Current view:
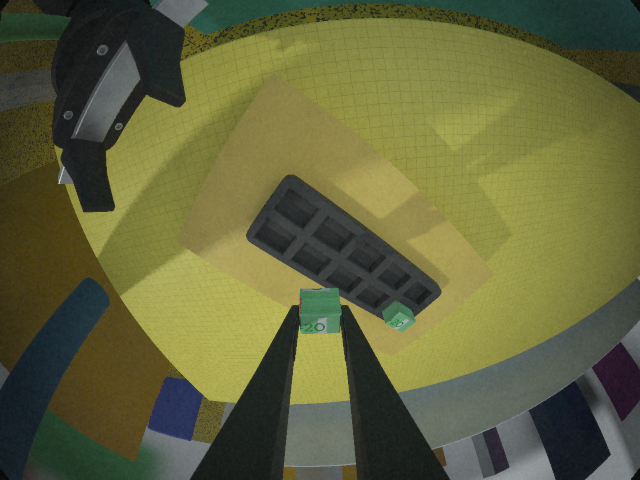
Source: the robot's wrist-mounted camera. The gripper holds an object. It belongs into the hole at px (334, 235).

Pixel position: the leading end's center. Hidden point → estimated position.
(319, 297)

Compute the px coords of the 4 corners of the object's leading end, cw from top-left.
(301, 288), (336, 287), (335, 305), (302, 305)

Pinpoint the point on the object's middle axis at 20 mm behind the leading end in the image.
(320, 320)

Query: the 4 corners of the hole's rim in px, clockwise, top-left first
(328, 216), (355, 235), (339, 253), (312, 235)

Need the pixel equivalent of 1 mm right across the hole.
1.4

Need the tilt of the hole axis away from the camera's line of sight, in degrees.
28°

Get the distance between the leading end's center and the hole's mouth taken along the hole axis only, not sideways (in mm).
33 mm

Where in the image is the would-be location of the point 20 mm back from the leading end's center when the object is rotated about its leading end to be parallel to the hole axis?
(319, 320)

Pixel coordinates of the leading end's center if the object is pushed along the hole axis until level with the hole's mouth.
(318, 267)

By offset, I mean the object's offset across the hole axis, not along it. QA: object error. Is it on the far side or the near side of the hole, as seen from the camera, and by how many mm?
Far side, 26 mm

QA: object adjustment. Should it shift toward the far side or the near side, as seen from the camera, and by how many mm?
Near side, 26 mm

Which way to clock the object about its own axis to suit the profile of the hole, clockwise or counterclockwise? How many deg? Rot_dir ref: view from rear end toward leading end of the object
clockwise, 38°

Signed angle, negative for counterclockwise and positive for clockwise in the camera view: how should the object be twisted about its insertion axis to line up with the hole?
38°

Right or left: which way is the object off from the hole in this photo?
It's off to the left.

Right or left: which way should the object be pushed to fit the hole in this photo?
It should be pushed to the right.

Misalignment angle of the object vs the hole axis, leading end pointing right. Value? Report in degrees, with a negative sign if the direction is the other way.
-1
